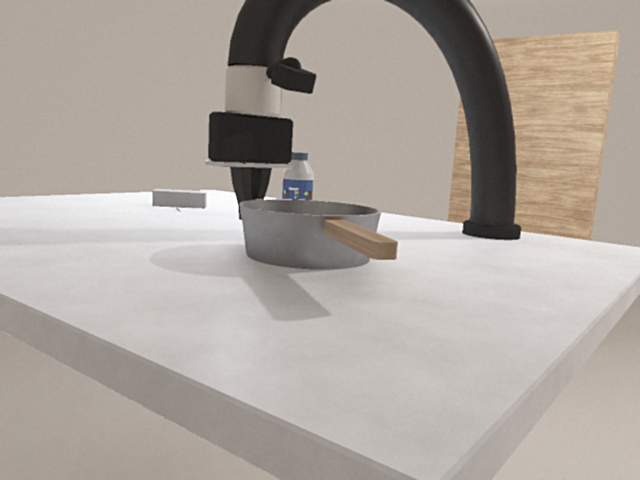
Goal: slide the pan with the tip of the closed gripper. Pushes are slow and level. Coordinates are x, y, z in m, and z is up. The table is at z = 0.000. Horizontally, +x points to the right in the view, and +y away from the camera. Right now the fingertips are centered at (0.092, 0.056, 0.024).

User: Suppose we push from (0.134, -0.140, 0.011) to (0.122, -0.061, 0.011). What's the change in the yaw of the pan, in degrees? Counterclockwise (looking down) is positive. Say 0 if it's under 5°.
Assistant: -31
